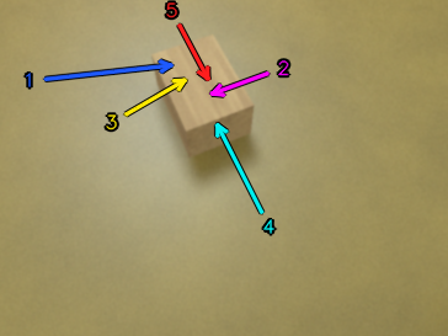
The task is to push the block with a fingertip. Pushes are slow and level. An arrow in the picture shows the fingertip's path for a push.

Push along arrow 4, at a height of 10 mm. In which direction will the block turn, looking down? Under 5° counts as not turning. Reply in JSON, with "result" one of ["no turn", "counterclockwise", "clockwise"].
{"result": "no turn"}
